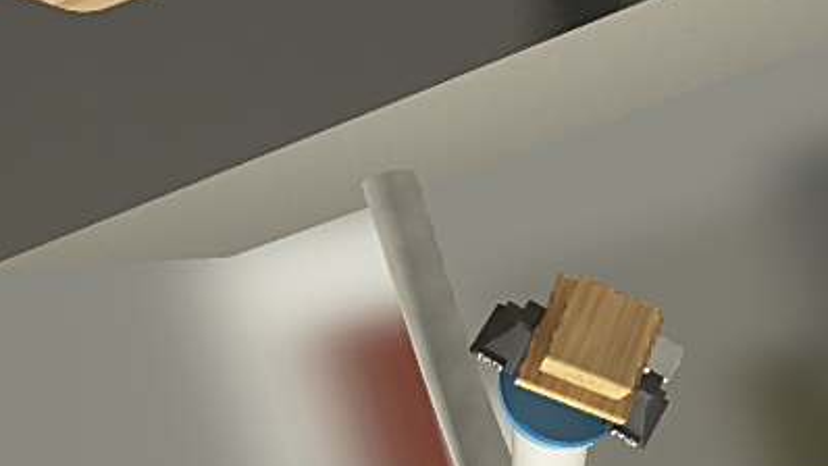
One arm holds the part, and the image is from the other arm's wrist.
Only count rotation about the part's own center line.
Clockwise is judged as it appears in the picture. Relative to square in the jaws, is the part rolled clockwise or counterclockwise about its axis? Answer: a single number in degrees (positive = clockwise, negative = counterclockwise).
-9
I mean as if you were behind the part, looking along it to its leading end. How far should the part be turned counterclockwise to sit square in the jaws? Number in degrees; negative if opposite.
9
